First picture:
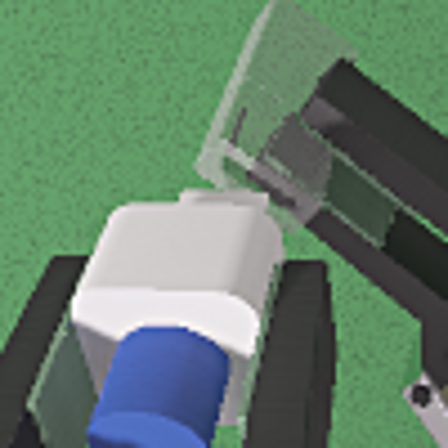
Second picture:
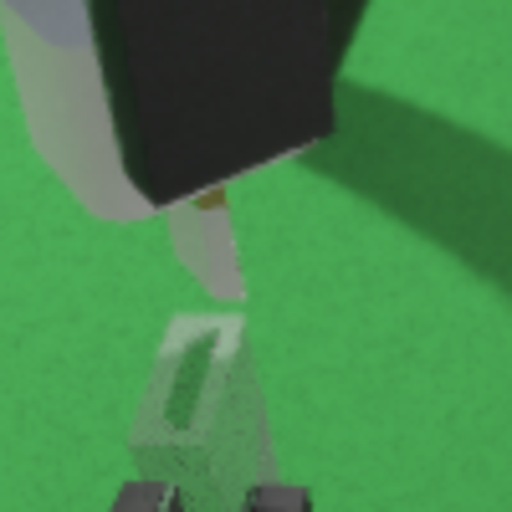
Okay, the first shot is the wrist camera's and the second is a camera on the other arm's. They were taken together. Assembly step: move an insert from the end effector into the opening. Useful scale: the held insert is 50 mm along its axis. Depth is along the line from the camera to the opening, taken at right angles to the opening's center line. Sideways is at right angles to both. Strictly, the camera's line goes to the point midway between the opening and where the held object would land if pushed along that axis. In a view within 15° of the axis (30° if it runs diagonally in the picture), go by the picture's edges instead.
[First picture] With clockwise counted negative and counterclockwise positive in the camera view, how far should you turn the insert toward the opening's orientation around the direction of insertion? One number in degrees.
-40.7°
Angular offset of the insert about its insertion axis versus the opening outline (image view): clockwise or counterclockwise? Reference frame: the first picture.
counterclockwise
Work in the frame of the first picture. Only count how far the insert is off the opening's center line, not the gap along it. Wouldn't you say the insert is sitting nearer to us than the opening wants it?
Yes
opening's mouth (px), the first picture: [257, 187]
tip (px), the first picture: [227, 197]
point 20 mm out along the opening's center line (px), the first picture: [233, 266]
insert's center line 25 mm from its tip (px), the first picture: [190, 306]
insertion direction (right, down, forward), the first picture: [0.01, -0.64, 0.77]
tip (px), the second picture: [205, 273]
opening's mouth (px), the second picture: [188, 376]
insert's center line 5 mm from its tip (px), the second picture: [197, 235]
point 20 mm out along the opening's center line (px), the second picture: [150, 227]
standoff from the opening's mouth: 10.0 mm
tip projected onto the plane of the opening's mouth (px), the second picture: [221, 343]
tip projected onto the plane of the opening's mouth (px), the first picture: [239, 160]
